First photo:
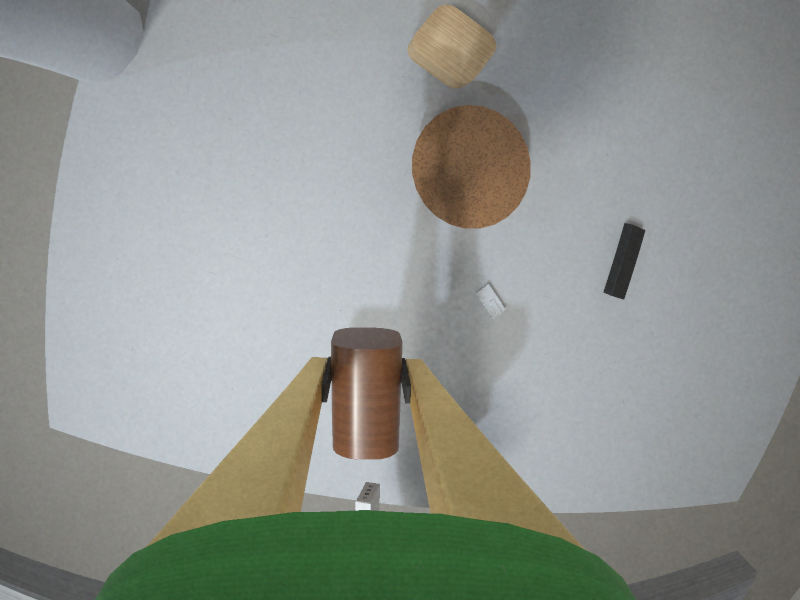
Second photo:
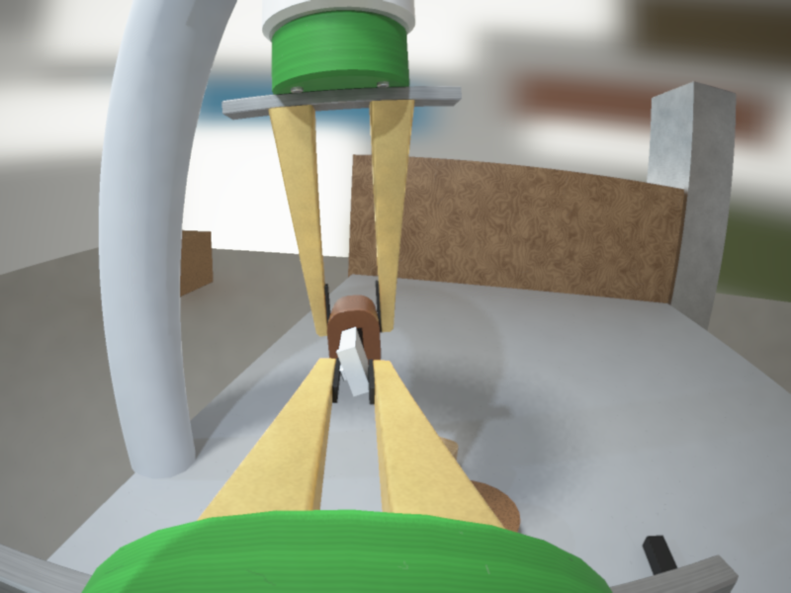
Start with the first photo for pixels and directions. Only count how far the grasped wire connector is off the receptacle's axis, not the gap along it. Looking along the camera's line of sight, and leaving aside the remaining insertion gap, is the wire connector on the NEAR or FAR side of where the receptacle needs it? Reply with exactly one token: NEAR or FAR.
NEAR

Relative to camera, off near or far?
Near
